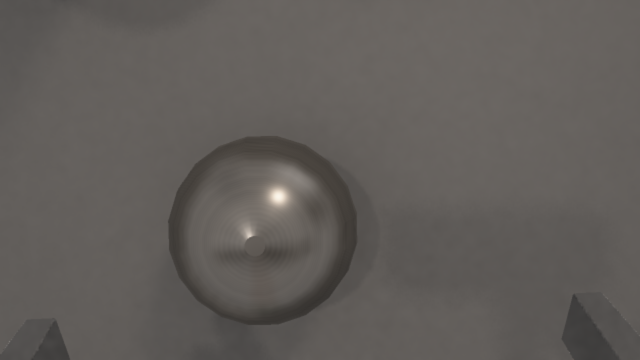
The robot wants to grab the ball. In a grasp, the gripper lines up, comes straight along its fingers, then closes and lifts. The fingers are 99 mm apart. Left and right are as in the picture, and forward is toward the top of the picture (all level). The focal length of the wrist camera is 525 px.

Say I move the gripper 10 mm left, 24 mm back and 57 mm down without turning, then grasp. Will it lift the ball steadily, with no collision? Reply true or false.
false
